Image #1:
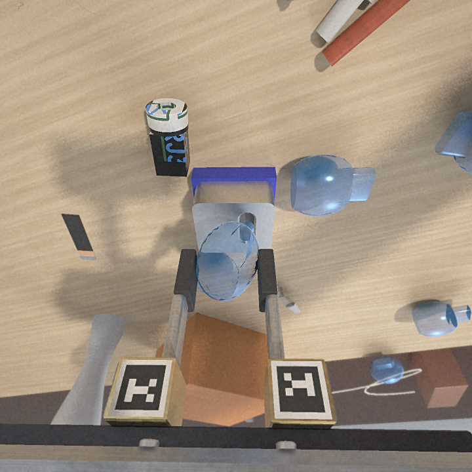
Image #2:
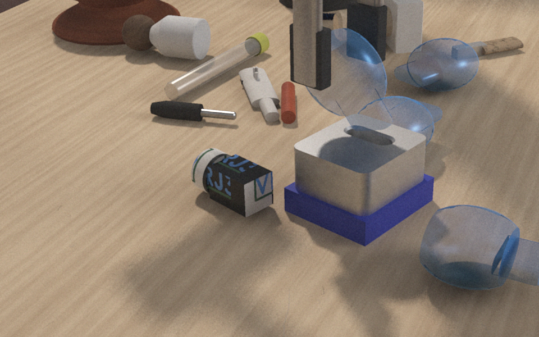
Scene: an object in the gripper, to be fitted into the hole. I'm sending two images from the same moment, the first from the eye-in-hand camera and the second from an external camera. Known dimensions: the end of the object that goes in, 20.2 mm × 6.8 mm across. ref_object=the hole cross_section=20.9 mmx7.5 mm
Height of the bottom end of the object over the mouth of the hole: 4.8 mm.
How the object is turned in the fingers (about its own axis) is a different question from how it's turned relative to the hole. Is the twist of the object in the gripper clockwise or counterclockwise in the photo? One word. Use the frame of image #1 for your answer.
clockwise

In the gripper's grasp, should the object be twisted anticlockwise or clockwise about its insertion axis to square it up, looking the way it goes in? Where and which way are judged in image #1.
Anticlockwise

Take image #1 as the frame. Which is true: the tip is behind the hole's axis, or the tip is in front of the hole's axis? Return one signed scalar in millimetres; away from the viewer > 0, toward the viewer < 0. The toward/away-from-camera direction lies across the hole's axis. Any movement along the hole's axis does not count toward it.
1.8

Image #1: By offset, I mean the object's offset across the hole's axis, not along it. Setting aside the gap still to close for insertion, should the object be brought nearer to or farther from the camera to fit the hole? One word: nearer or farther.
nearer

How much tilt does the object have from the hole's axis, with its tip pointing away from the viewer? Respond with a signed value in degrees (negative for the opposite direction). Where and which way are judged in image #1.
22

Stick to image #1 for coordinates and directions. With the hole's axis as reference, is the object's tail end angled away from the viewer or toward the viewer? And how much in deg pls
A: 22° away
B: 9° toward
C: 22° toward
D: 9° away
C

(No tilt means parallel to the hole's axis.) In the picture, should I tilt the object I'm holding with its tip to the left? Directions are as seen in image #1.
Yes

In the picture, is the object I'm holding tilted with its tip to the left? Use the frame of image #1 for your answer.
No

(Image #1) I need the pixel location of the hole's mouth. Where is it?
(246, 228)

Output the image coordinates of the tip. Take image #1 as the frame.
(247, 237)

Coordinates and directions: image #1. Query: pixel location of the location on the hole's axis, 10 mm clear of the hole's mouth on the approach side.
(247, 242)

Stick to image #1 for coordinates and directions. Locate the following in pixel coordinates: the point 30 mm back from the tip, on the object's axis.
(225, 264)

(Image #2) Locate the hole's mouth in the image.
(369, 135)

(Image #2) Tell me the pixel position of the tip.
(373, 125)

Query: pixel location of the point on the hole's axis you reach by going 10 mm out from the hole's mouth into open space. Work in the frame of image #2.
(369, 111)

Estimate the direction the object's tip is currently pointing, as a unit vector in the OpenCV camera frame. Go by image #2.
[0.51, 0.76, 0.42]

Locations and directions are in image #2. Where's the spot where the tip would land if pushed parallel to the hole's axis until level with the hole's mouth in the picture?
(372, 136)

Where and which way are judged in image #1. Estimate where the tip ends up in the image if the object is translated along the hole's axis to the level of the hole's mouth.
(246, 231)
